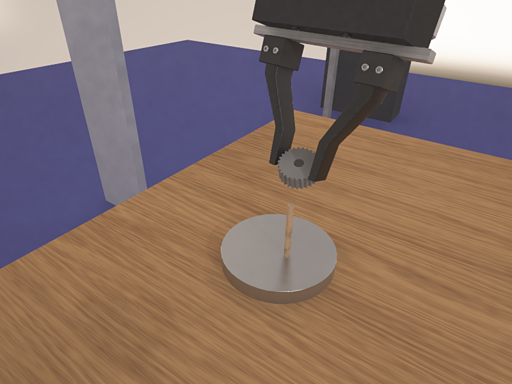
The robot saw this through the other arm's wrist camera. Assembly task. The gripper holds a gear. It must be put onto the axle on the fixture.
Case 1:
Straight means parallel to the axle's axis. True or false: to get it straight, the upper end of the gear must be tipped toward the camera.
False

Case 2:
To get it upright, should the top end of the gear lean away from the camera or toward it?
away
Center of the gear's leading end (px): (299, 172)
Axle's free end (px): (290, 205)
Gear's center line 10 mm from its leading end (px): (298, 163)
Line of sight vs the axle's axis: 56°
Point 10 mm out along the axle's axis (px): (291, 193)
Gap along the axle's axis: 29.0 mm
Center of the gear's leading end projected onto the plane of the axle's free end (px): (295, 207)
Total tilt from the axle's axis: 24°
